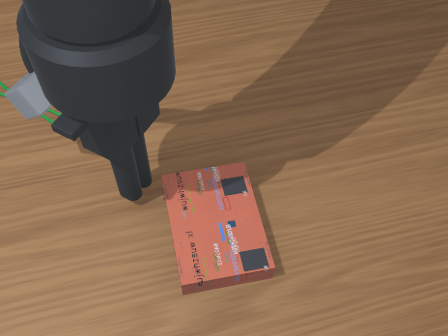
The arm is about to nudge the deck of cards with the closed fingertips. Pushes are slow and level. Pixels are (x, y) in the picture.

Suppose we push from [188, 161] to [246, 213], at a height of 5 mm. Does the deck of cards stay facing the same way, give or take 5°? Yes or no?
No
